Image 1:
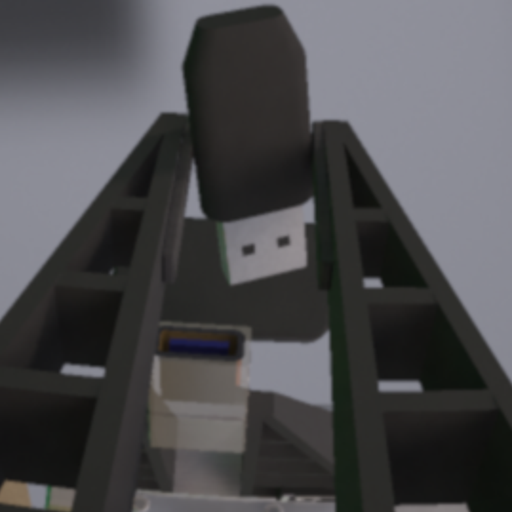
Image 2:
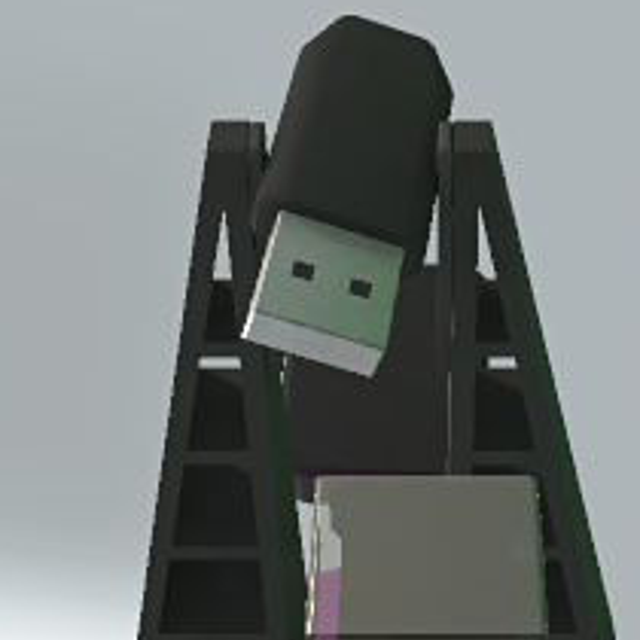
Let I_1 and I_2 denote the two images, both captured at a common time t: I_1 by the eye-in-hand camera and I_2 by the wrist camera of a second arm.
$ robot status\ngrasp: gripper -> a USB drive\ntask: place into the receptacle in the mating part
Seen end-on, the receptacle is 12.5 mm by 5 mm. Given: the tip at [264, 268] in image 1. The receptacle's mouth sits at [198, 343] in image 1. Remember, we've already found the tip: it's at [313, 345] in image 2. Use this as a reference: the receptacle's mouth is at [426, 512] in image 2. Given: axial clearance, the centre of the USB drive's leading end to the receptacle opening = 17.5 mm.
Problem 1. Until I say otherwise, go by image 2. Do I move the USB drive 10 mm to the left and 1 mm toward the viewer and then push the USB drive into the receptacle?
No. That move goes the wrong way. Tilt the USB drive's back end 7.1° to the left and 4.0° away from the viewer, pivoting on its tip. Turn it 18.1° clockwise, as seen from its back end. Move the USB drive 10 mm to the right and 1 mm toward the viewer. Then guide it straight in.
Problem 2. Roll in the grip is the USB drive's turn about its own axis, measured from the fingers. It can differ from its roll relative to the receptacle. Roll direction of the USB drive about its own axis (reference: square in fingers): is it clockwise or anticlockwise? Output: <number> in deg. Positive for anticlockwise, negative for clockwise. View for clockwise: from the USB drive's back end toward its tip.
17.9
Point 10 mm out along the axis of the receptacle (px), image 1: [199, 299]
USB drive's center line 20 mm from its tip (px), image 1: [253, 153]
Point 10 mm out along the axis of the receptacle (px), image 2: [426, 410]
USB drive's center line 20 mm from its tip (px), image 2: [351, 181]
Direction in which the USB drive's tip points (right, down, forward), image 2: [-0.13, 0.69, -0.71]
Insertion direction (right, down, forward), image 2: [0.00, 0.65, -0.76]
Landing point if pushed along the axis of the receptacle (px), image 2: [300, 516]
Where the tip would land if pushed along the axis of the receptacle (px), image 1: [259, 349]
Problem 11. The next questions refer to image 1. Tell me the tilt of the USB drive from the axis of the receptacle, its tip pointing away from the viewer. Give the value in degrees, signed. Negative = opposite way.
-3.8
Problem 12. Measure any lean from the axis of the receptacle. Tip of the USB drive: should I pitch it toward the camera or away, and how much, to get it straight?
Away, 3.8°
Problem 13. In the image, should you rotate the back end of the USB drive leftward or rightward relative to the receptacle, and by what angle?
Rightward, 7.2°
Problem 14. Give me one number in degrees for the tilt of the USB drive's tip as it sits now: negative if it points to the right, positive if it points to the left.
-7.2°
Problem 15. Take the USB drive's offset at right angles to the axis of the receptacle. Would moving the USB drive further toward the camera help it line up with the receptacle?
No
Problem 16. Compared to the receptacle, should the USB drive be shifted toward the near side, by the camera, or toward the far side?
Toward the far side, 1 mm.
